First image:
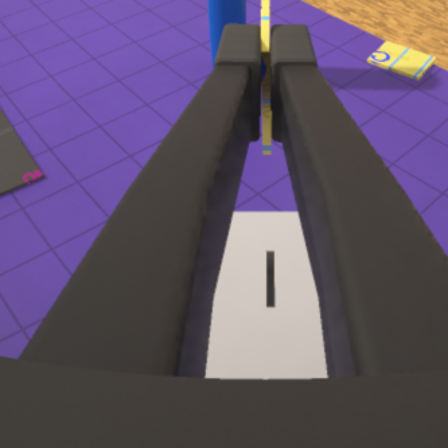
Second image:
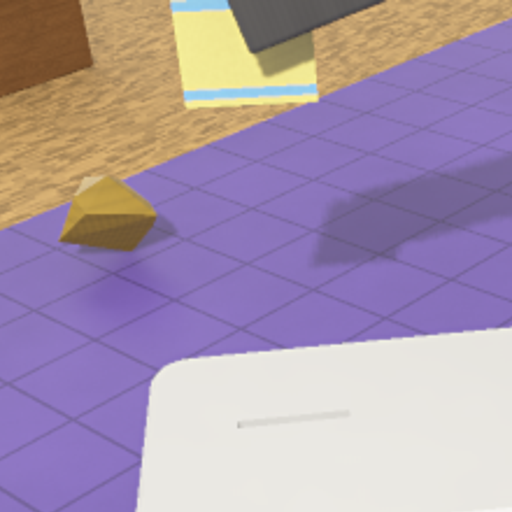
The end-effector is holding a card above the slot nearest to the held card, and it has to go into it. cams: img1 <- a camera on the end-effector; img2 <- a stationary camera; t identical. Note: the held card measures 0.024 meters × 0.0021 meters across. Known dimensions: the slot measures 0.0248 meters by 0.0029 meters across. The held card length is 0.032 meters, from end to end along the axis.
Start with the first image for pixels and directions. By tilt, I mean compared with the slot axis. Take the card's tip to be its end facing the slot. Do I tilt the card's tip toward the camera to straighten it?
Yes.
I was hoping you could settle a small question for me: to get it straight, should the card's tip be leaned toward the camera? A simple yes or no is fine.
Yes
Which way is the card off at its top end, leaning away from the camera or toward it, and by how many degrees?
Toward the camera, 2°
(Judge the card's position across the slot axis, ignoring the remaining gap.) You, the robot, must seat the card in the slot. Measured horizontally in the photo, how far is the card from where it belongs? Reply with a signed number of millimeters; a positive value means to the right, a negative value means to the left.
-1 mm
